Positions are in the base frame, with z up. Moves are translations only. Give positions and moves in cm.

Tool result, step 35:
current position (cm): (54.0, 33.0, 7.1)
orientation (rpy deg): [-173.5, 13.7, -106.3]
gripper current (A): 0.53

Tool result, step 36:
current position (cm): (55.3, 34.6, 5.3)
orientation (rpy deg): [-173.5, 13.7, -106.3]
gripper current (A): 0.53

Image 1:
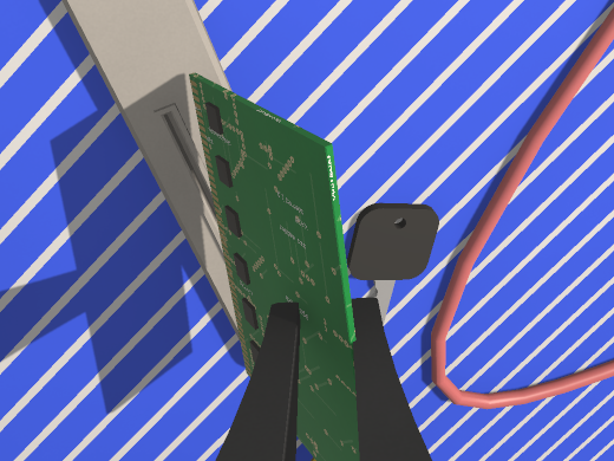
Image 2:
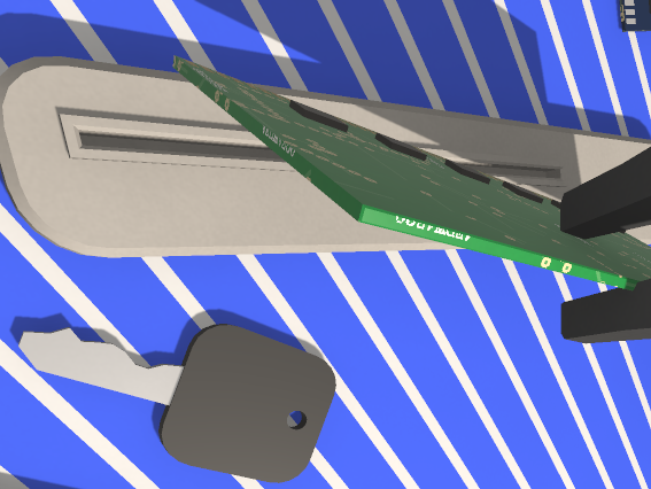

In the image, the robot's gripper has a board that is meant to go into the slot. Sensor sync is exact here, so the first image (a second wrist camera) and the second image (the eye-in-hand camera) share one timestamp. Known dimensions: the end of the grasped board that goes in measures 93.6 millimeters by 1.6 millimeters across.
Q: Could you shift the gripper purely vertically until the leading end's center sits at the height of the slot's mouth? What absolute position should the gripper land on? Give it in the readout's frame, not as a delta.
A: (55.3, 34.6, 4.7)
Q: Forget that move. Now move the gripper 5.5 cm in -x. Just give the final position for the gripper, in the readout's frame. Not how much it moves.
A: (49.8, 34.6, 5.3)
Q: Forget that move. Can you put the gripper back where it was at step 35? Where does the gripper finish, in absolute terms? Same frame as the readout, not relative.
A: (54.0, 33.0, 7.1)
